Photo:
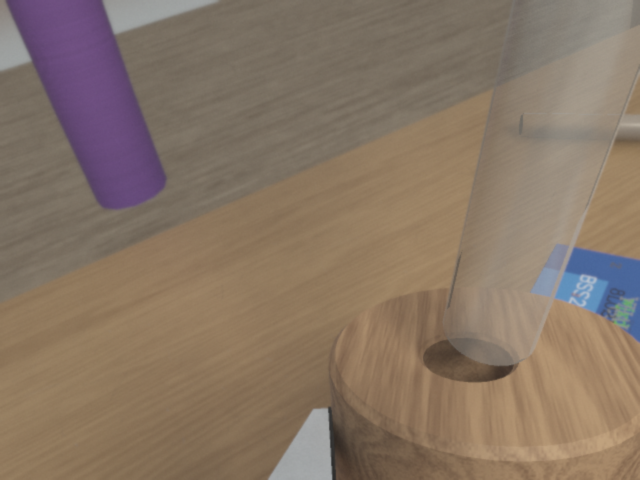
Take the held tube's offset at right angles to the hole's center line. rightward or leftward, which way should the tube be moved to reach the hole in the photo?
leftward
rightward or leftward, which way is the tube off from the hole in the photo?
rightward
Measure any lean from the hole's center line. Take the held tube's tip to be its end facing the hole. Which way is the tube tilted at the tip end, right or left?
Left
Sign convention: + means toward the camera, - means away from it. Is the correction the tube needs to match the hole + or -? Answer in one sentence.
The correction is -.
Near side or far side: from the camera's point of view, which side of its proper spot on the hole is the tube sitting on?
Near side
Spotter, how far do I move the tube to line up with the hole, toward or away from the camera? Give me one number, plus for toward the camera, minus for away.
-8 mm
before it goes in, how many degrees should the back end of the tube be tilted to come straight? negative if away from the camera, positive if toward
-18°
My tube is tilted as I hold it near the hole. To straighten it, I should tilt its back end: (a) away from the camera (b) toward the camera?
a
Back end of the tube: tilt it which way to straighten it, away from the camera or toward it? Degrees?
Away from the camera, 18°
